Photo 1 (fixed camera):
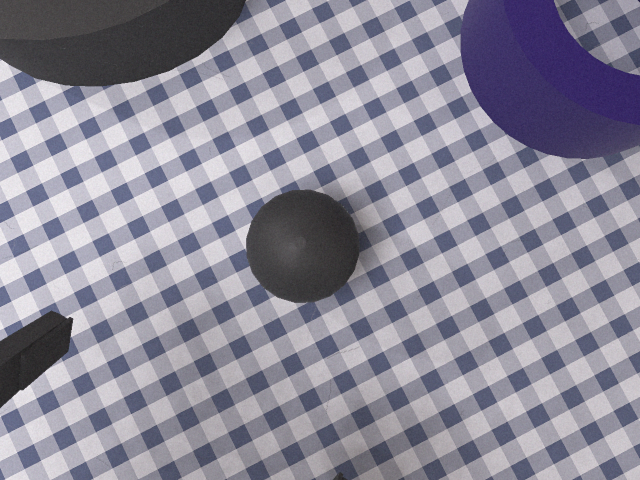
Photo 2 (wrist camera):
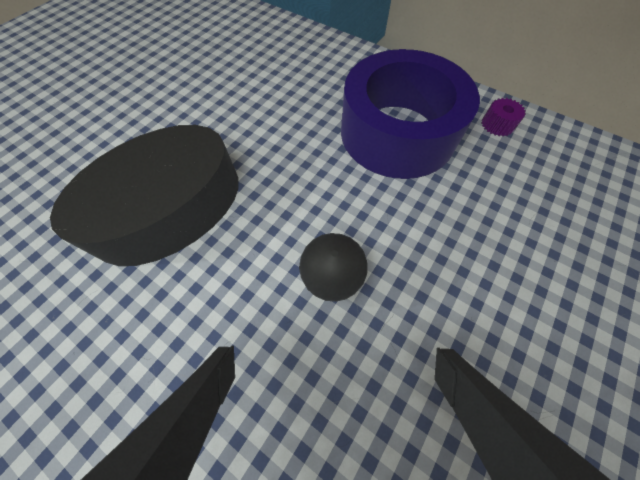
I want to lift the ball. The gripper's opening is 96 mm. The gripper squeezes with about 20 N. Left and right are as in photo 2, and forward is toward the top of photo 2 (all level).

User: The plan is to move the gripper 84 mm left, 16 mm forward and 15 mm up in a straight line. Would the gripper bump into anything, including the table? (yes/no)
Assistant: no
